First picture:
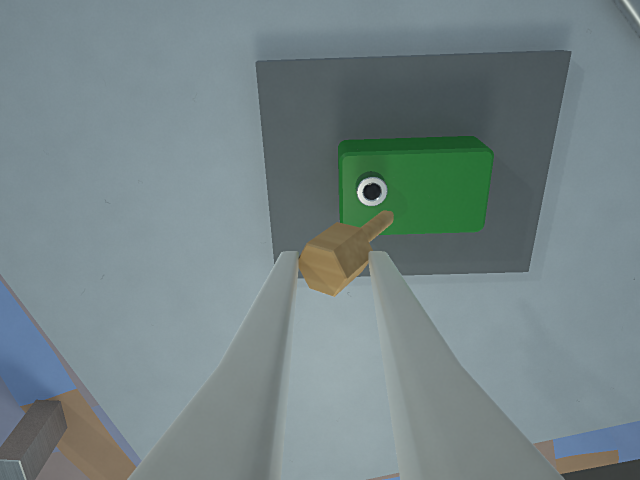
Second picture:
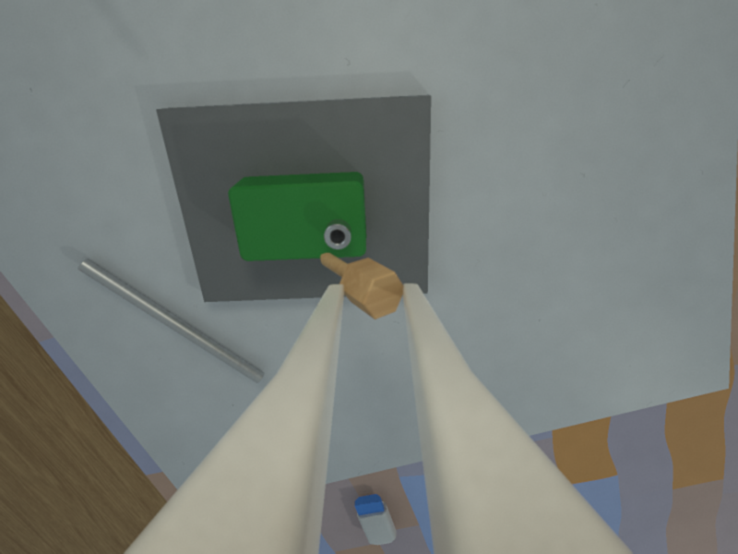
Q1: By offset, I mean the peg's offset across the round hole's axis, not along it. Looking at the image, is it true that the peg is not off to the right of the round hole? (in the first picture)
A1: No
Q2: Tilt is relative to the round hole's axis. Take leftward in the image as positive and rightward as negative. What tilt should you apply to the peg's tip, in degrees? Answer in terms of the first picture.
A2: 32°
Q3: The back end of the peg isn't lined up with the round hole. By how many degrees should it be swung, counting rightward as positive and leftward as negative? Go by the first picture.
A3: +32°
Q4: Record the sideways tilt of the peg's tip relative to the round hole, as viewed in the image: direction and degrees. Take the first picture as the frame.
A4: Right, 32°
